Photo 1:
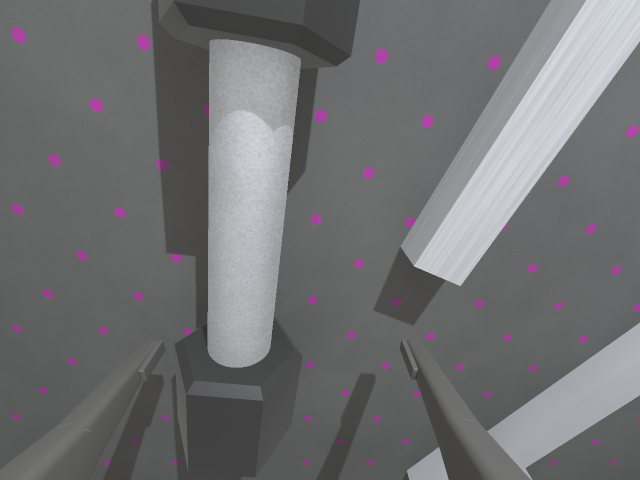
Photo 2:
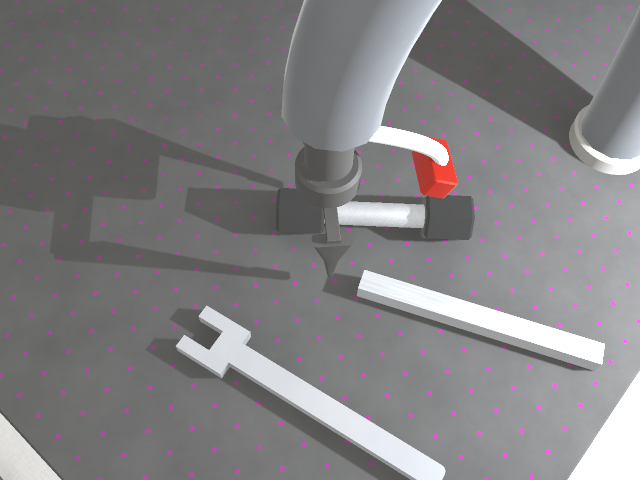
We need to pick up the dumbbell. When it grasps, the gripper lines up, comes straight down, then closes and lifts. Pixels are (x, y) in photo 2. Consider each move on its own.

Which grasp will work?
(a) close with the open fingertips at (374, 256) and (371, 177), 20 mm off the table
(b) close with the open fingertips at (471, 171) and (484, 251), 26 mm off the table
(a)

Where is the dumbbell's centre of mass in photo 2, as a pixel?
(373, 214)
